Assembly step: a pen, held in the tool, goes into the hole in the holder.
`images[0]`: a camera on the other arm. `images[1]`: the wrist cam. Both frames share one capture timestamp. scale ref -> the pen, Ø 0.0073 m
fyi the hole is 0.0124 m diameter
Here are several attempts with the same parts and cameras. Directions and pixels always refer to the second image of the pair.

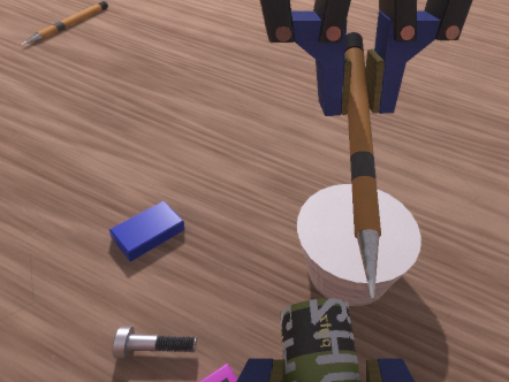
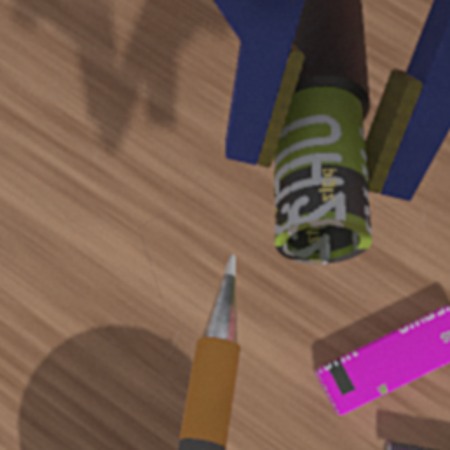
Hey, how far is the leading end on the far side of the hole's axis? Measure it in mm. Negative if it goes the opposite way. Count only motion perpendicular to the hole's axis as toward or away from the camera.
0

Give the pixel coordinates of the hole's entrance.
x=322, y=243

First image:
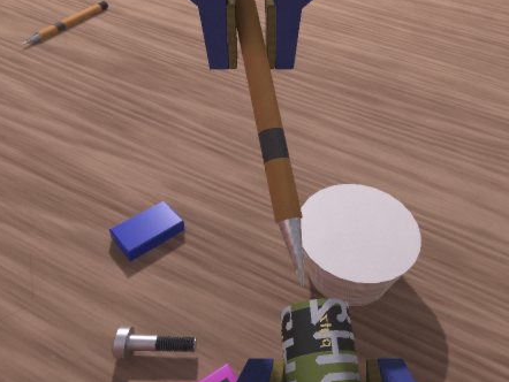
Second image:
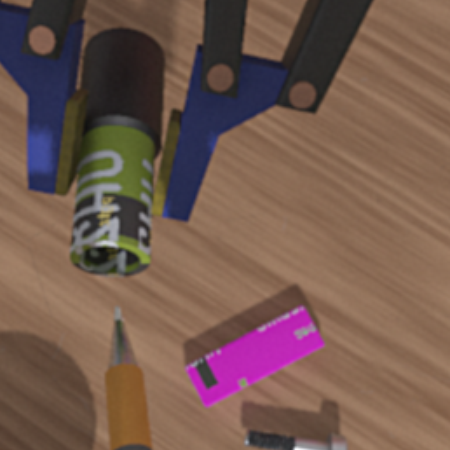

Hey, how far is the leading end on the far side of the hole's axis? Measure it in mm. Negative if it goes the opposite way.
6

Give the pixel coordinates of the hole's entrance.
x=110, y=260

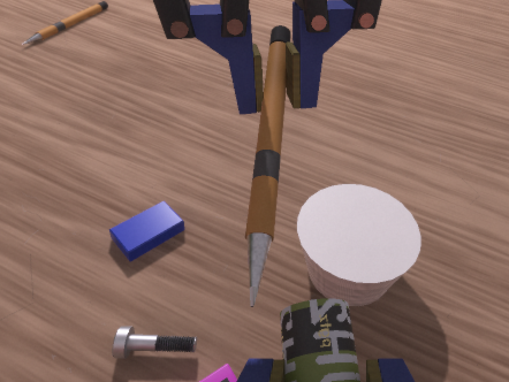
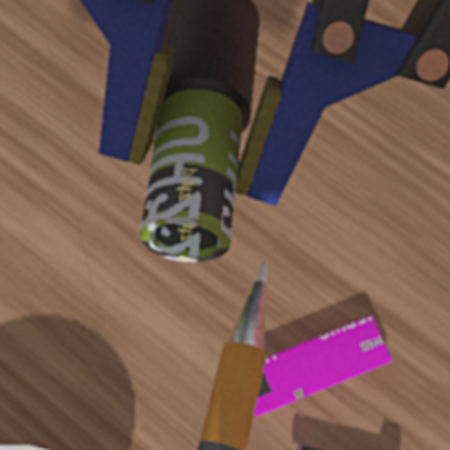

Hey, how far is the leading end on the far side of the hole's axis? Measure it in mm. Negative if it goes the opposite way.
1

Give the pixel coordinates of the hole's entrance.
x=184, y=240

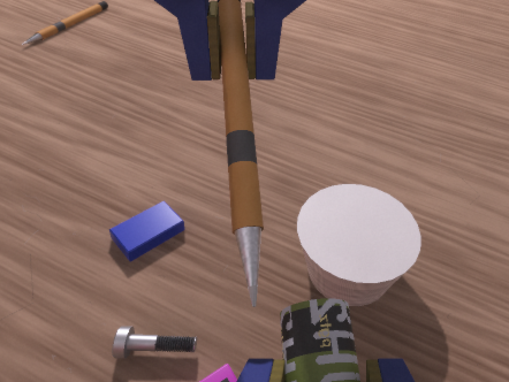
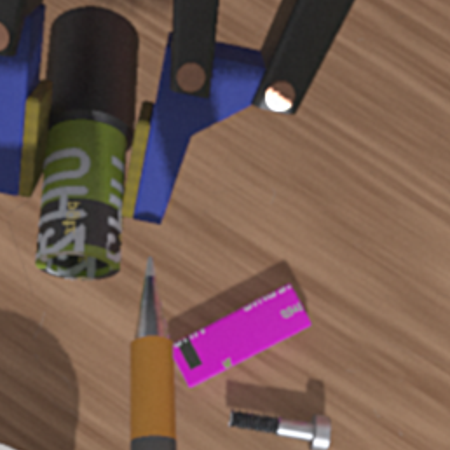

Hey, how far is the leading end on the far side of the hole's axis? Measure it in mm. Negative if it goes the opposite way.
-8

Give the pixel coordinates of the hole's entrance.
x=77, y=266

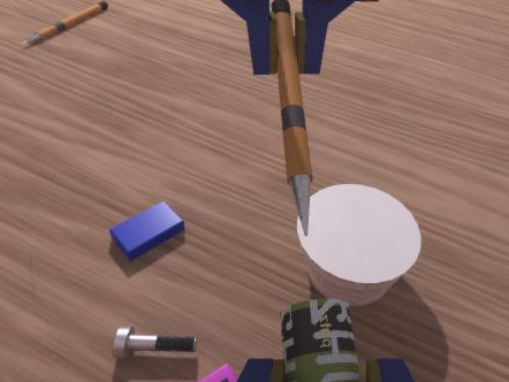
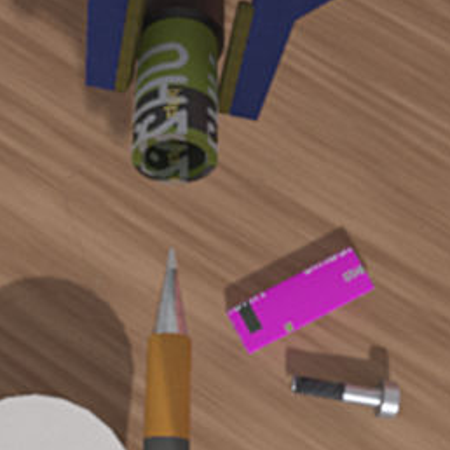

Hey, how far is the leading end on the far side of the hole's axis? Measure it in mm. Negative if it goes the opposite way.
0

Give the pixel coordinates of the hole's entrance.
x=174, y=160
